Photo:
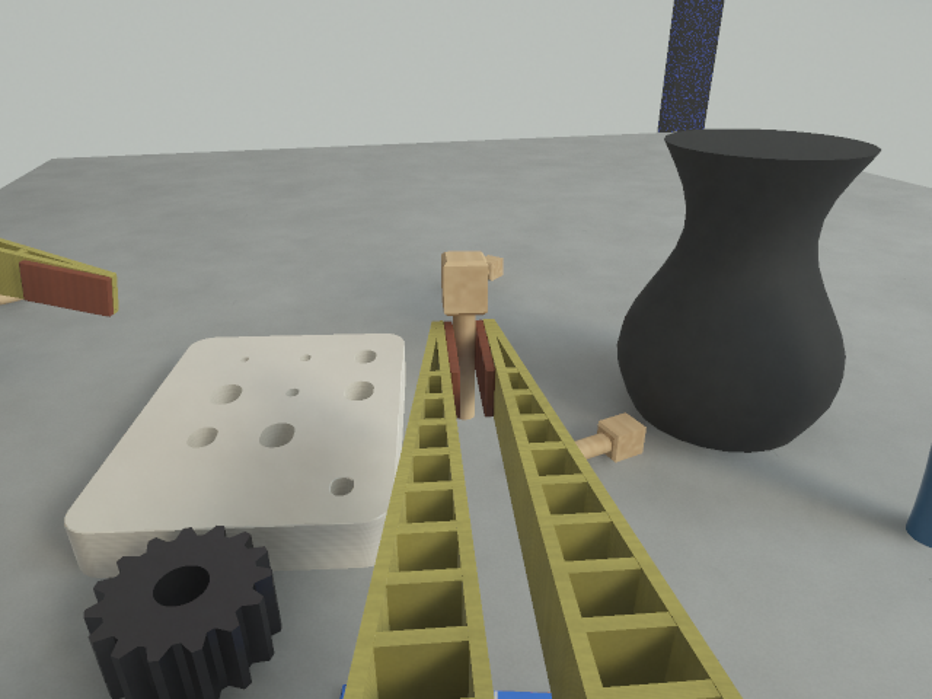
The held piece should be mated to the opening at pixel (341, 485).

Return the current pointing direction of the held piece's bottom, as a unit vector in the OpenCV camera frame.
[0.00, 0.91, 0.41]
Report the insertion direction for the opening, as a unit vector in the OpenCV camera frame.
[0.00, 0.90, 0.44]
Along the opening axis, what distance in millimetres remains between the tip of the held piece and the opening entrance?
25 mm
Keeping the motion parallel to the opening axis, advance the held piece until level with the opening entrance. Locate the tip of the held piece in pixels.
[463, 481]
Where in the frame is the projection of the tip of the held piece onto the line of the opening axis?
[334, 416]
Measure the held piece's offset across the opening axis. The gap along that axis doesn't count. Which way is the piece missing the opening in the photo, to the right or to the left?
It's missing it to the right.
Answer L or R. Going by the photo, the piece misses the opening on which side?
R
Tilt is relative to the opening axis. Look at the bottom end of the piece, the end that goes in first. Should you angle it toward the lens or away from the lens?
away
